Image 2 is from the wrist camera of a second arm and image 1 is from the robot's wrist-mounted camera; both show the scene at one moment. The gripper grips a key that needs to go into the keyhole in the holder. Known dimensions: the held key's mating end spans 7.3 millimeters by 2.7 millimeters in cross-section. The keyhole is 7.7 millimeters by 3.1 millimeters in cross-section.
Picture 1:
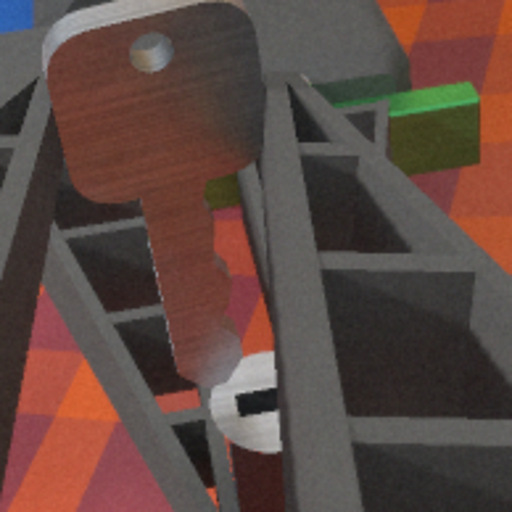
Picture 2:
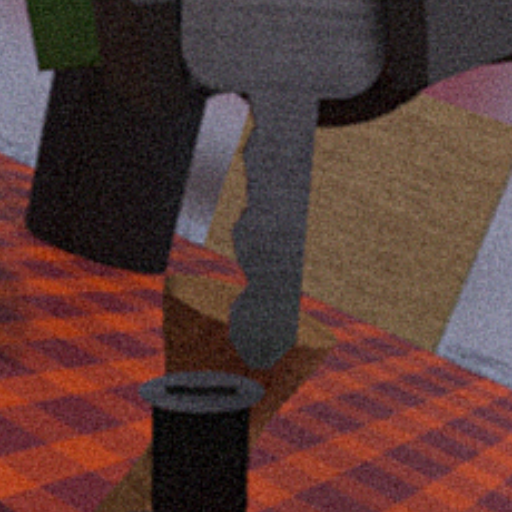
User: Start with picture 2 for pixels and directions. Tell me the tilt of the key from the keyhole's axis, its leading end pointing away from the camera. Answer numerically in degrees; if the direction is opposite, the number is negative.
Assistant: -1
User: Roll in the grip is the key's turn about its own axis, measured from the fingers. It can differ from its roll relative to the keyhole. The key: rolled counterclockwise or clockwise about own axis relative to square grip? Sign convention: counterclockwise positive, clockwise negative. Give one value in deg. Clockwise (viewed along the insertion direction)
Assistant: 13
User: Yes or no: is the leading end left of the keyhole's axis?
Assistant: no
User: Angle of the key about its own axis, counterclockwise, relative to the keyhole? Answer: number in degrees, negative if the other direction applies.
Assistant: 5
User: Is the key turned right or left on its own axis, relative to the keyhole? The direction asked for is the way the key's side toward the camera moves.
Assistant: right
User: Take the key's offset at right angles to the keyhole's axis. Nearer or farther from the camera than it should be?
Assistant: nearer
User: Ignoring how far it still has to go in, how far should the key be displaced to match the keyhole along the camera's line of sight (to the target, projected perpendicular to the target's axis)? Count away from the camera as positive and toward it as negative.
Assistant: +1.4 mm
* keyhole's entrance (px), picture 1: [272, 399]
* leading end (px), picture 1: [214, 375]
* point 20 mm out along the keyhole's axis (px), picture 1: [257, 254]
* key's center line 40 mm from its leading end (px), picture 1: [151, 61]
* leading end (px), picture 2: [257, 364]
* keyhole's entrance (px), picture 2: [201, 390]
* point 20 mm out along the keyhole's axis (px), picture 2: [203, 200]
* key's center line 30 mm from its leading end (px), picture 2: [280, 59]
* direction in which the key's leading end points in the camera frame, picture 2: [-0.06, 0.95, 0.30]
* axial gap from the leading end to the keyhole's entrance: 3.5 mm
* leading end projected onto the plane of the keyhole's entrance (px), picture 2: [256, 396]
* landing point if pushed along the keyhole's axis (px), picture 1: [217, 399]
